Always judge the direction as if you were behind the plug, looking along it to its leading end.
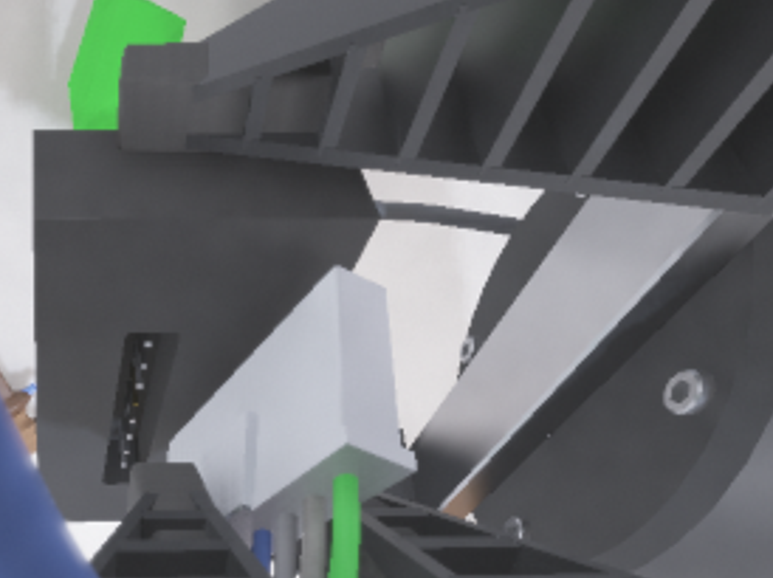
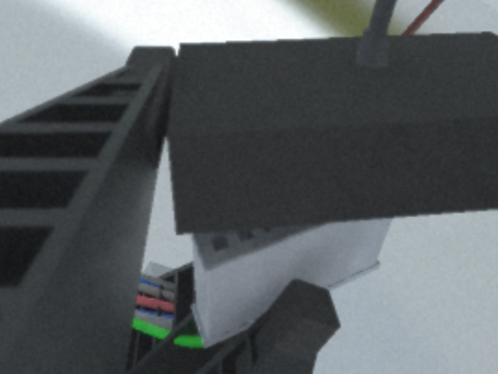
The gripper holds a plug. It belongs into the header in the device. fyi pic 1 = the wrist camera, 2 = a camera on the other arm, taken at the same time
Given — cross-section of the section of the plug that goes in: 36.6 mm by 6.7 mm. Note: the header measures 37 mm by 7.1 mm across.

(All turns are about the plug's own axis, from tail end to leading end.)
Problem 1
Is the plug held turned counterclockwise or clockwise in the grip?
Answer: Clockwise
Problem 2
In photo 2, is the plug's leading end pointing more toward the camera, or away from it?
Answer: Toward
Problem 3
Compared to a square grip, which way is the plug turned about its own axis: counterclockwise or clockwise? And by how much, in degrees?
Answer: 18° clockwise
